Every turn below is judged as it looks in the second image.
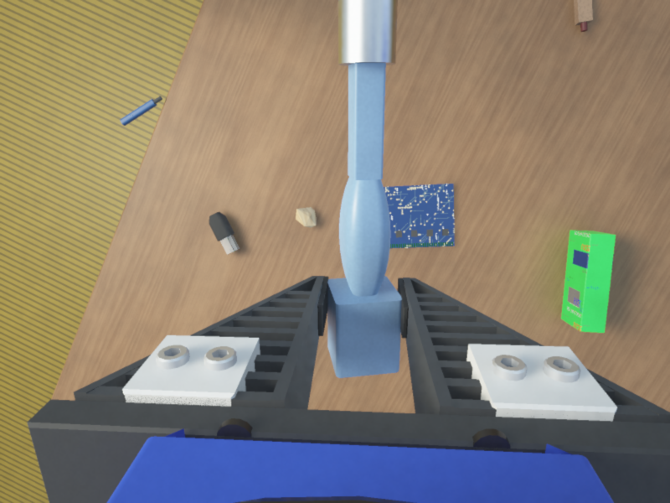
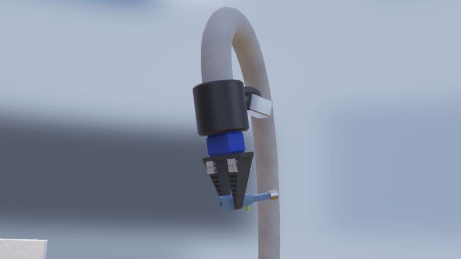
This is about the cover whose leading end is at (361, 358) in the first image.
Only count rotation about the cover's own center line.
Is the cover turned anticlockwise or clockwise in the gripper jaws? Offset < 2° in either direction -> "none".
Clockwise

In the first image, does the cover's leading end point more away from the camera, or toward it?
Away

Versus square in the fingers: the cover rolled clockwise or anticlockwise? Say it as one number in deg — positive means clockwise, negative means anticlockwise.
13
